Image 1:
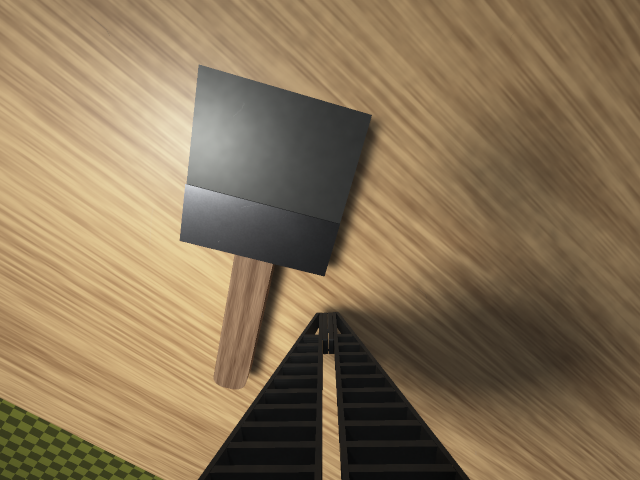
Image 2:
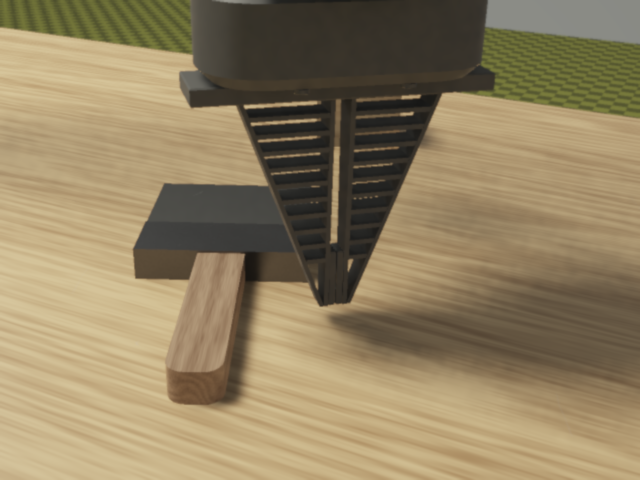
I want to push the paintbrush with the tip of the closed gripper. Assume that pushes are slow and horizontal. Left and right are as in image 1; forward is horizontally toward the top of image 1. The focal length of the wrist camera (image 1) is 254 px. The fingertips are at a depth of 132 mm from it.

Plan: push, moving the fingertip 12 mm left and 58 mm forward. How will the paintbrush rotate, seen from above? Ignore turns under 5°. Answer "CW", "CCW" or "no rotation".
CCW

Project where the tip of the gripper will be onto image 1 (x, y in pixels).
[303, 208]

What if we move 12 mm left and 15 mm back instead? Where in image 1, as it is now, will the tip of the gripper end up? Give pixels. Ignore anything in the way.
[304, 342]

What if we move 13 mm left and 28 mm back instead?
[303, 362]
